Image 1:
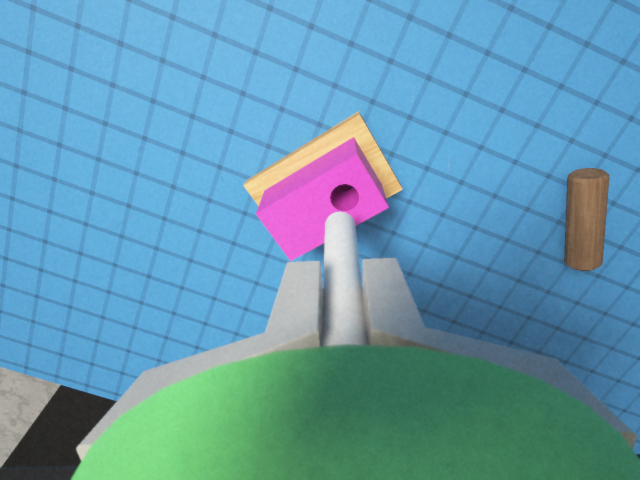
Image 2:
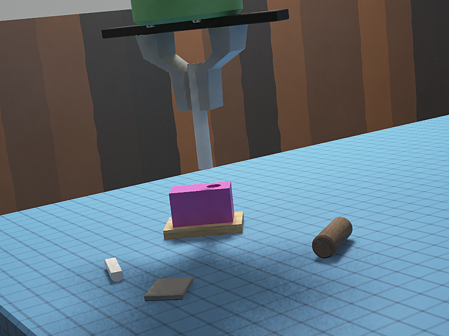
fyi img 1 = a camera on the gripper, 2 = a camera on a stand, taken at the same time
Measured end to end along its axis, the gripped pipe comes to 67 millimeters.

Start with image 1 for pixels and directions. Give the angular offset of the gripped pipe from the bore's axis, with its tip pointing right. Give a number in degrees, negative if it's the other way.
0
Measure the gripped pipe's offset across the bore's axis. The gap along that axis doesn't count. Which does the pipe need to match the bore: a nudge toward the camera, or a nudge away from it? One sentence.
It needs a nudge toward the camera.
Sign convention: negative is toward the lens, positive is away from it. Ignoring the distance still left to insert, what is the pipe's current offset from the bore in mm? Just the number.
4
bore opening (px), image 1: (344, 197)
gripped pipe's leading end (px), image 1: (340, 225)
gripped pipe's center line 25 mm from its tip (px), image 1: (341, 266)
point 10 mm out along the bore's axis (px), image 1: (345, 209)
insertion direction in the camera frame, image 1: [0.02, -0.44, 0.90]
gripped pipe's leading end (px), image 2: (205, 168)
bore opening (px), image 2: (213, 185)
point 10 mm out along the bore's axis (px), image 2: (212, 170)
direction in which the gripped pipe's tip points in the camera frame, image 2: [0.10, 0.98, 0.19]
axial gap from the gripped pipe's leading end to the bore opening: 13 mm
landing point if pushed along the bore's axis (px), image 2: (208, 187)
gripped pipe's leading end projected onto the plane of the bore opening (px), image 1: (339, 209)
